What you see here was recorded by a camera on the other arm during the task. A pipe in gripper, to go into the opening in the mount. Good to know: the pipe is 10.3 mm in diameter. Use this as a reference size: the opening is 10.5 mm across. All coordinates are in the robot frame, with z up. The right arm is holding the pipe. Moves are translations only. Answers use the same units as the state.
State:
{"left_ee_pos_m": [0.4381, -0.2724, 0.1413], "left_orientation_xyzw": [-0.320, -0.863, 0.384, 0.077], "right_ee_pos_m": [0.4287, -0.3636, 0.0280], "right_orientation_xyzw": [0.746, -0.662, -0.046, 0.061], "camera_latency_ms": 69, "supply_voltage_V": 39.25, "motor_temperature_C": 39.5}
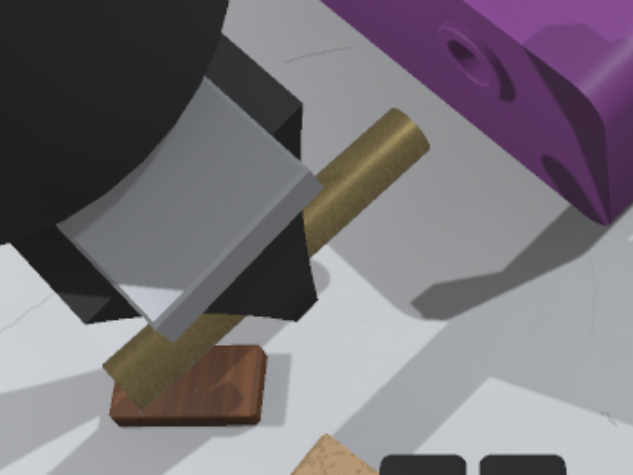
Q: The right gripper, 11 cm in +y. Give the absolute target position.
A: [0.4287, -0.2536, 0.0280]
